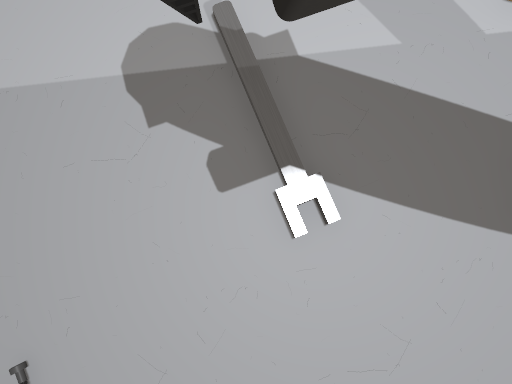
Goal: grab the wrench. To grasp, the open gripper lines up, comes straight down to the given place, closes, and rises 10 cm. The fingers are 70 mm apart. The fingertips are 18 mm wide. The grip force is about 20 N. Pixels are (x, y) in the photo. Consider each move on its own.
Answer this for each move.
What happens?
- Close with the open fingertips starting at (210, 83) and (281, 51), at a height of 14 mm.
The fingers miss it, and close on air.
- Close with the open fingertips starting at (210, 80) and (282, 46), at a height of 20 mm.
The fingers miss it, and close on air.
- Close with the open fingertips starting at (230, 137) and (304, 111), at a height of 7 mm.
It's held firmly, and lifts cleanly.
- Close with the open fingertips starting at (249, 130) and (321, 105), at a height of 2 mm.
It's held firmly, and lifts cleanly.
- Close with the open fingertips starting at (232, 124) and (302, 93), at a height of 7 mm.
It's held firmly, and lifts cleanly.
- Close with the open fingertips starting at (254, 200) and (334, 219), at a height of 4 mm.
A finger hits the wrench on the way in.
